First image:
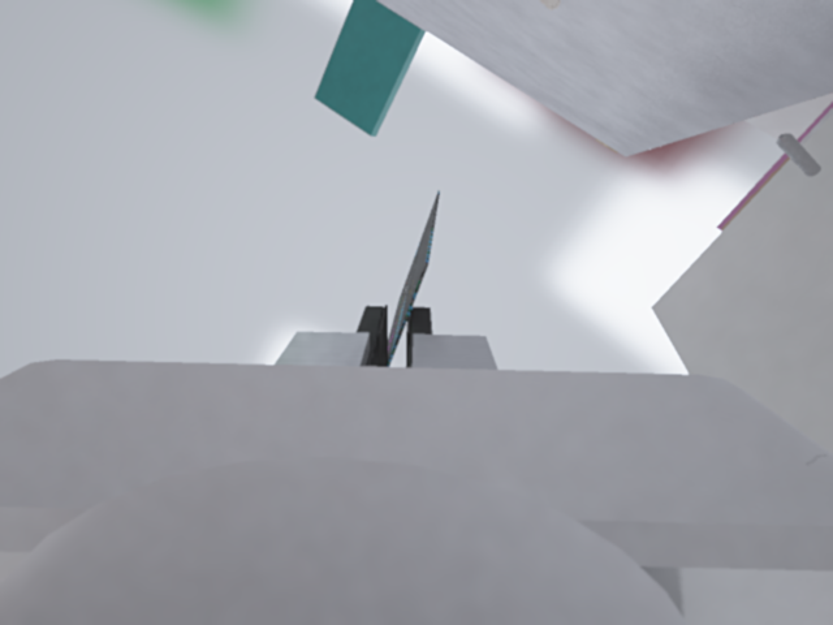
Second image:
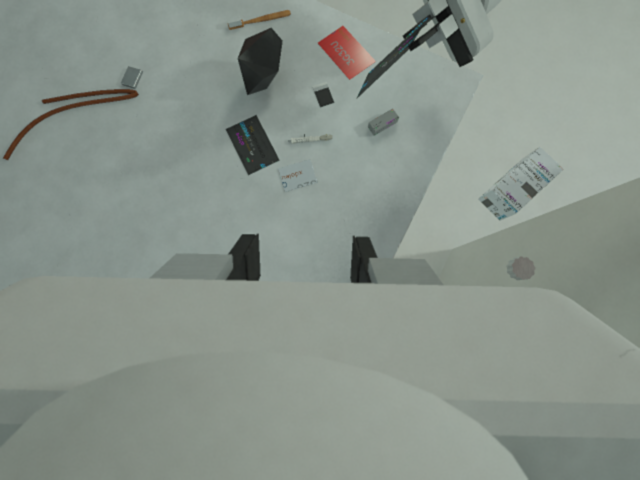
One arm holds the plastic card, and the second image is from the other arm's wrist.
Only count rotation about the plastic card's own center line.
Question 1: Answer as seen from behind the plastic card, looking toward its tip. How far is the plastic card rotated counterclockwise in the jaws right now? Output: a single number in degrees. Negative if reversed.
-18
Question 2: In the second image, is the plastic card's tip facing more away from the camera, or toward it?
toward
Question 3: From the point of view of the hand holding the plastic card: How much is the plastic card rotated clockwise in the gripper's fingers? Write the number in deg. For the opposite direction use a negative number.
18
